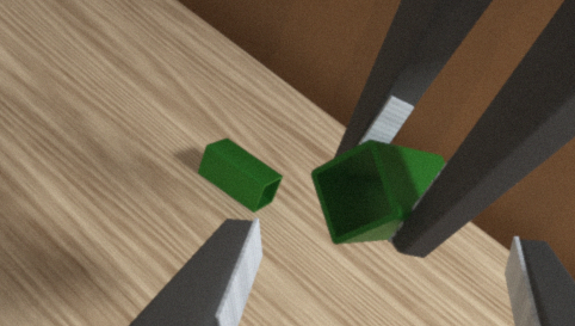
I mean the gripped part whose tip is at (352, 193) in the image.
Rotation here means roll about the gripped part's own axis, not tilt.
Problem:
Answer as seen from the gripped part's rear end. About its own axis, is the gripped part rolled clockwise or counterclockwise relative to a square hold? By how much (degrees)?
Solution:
Counterclockwise, 28 deg

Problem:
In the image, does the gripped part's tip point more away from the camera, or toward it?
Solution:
Toward
